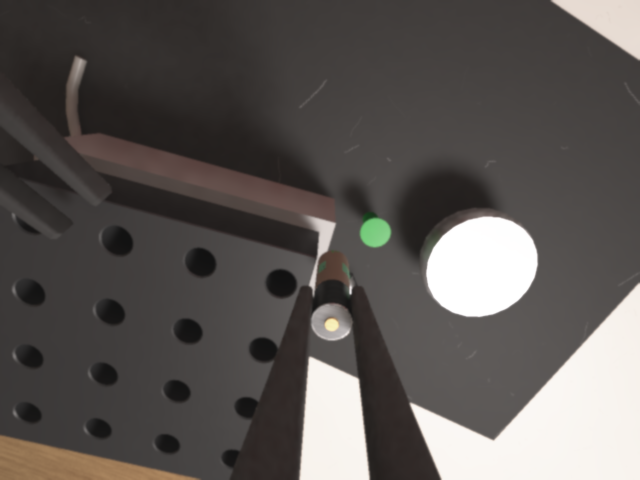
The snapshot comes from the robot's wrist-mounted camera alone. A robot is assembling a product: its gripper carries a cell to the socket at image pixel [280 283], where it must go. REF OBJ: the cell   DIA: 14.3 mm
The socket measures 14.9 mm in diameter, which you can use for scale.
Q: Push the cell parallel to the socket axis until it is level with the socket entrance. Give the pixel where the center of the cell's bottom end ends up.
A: [332, 262]
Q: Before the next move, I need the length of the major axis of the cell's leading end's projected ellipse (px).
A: 31 px
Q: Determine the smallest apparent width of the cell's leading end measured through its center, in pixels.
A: 28 px
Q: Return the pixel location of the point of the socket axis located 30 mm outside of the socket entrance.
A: [271, 316]
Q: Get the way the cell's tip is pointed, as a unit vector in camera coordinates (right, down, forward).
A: [0.04, -0.33, 0.94]
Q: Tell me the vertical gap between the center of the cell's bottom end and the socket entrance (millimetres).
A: 2.6 mm
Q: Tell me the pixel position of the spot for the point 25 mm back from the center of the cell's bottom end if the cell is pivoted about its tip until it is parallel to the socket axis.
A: [333, 288]
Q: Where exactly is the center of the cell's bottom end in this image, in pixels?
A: [332, 264]
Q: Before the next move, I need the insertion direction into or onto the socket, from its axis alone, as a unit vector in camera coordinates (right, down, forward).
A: [0.02, -0.33, 0.94]
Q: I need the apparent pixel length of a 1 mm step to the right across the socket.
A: 2.1
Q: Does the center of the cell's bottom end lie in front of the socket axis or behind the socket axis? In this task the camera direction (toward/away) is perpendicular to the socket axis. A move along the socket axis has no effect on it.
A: in front
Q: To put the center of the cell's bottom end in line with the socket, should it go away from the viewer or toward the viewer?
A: away
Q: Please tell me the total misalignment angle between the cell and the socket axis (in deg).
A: 1°
